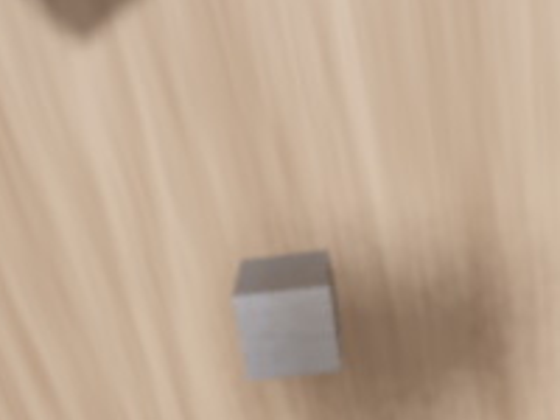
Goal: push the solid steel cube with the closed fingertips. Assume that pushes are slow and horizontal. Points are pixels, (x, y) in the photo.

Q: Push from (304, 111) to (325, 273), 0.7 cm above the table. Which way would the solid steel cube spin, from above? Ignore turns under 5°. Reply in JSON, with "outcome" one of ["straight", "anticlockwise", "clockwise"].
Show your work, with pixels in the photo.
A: In the photo, it goes mostly down.
The center of mass is at (289, 313). Projected to the push's height, it's at (289, 306).
The push's line passes right of the center of mass.
Pushing down, right of the center of mass, turns it clockwise.
Answer: {"outcome": "clockwise"}
